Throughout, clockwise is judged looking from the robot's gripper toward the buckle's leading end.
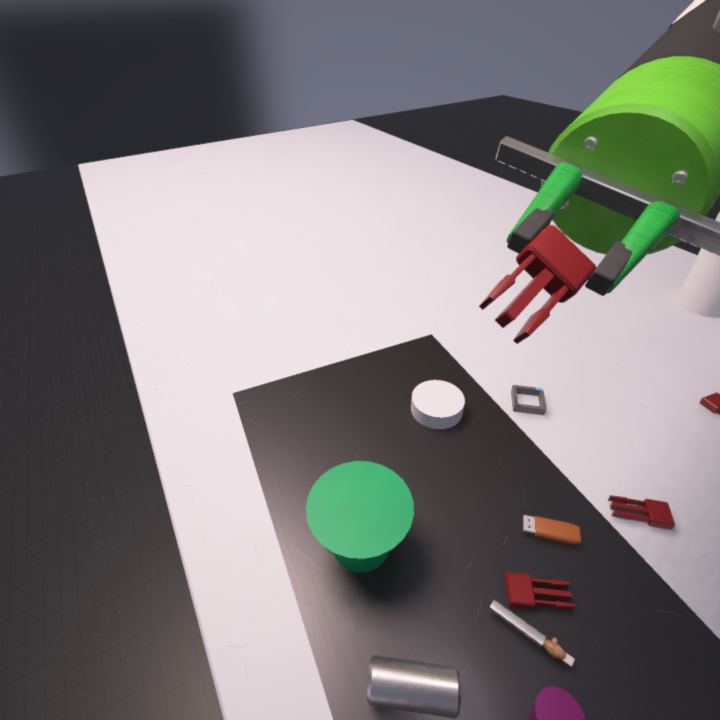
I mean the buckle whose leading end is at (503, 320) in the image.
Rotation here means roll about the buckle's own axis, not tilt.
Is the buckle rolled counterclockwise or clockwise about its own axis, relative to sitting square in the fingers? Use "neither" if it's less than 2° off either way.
Counterclockwise
